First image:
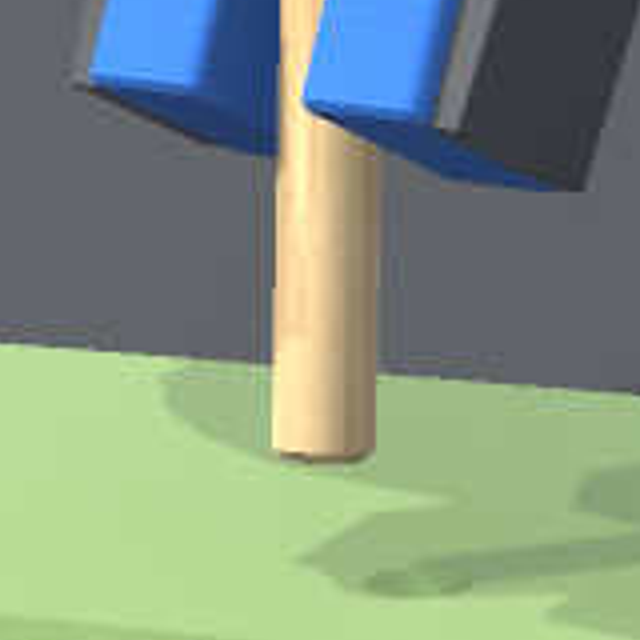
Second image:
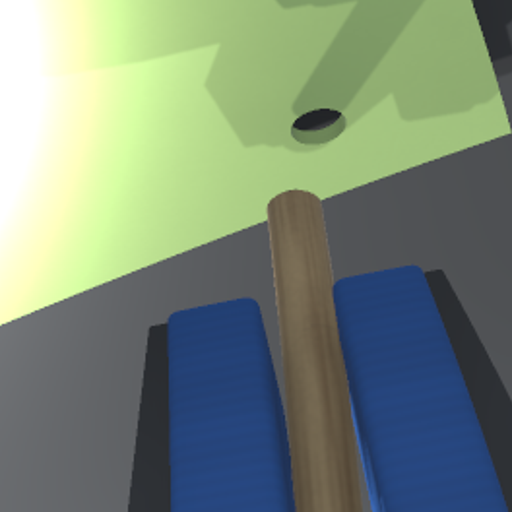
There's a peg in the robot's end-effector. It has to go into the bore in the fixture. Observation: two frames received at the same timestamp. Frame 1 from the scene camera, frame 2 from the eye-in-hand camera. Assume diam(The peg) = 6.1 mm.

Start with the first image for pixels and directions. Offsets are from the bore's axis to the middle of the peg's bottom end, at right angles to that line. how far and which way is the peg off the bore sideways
5.5 mm left
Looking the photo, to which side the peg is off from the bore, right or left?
Left
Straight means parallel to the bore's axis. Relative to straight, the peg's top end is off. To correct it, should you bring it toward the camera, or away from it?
toward
